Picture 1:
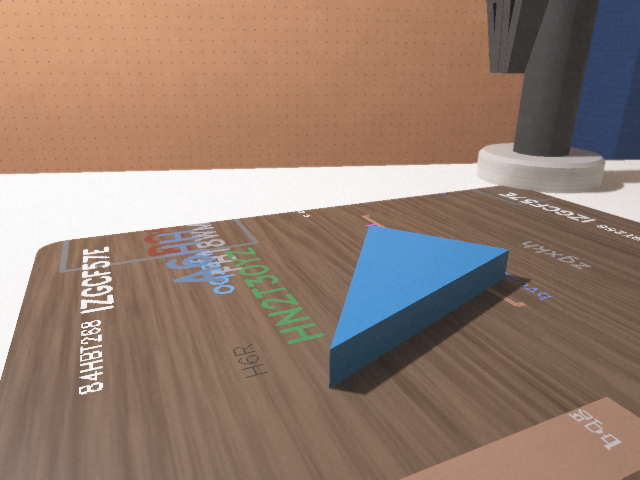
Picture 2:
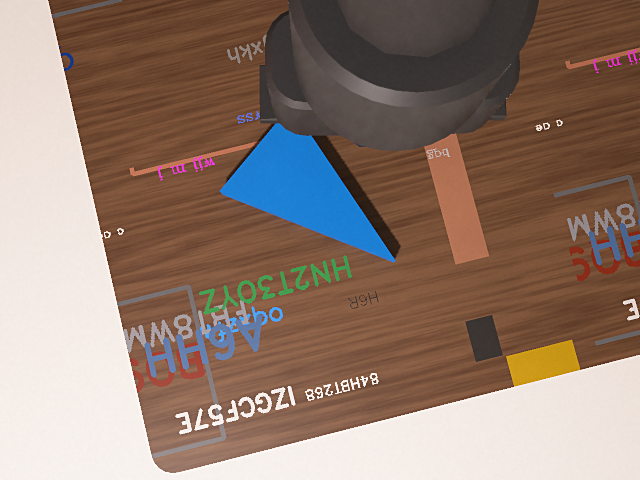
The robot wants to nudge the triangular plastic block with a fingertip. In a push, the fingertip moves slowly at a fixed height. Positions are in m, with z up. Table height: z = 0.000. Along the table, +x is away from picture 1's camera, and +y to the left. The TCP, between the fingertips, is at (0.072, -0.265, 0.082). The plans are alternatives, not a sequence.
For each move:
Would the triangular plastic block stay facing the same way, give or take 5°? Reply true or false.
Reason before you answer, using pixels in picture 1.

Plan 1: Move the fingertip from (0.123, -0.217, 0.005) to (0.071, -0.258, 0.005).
Center of mass: (409, 277)
Path: (323, 258) to (448, 321)
Looking along the push, its line passes 0.013 m right of the center of mass.
Pushing on the right turns it counterclockwise.
Answer: false

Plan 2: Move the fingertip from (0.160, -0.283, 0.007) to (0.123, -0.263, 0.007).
Center of mass: (409, 277)
Path: (454, 227) to (429, 256)
Looking along the push, its line passes 0.001 m left of the center of mass.
That leaves almost no lever to turn it.
Answer: true

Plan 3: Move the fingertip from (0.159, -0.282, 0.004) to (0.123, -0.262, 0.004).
Center of mass: (409, 277)
Path: (451, 233) to (427, 261)
The line of the push goes through the center of mass.
That leaves almost no lever to turn it.
Answer: true

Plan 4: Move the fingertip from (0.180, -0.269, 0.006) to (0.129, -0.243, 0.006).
Center of mass: (409, 277)
Path: (418, 216) to (381, 251)
Looking along the push, its line passes 0.019 m right of the center of mass.
Pushing on the right turns it counterclockwise.
Answer: false

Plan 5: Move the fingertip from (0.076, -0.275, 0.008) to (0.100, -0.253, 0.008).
Center of mass: (409, 277)
Path: (496, 306) to (417, 276)
The line of the push goes through the center of mass.
That leaves almost no lever to turn it.
Answer: true

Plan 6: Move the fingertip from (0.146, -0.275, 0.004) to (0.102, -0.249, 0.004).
Center of mass: (409, 277)
Path: (443, 242) to (406, 282)
Looking along the push, its line passes 0.001 m right of the center of mass.
That leaves almost no lever to turn it.
Answer: true
